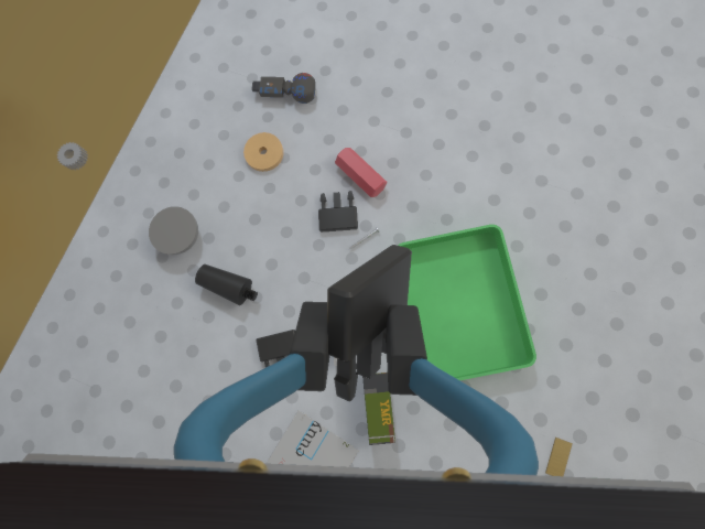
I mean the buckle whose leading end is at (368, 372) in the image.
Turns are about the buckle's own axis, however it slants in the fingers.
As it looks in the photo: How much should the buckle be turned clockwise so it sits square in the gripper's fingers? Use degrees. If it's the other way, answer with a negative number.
-30
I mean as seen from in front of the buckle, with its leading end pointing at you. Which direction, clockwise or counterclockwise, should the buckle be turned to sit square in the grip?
Clockwise
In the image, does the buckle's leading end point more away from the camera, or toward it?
Away
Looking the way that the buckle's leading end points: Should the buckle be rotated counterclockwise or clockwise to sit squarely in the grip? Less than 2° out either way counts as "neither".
Counterclockwise
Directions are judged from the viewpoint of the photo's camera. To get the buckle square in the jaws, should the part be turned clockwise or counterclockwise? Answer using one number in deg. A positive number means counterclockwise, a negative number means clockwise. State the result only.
30
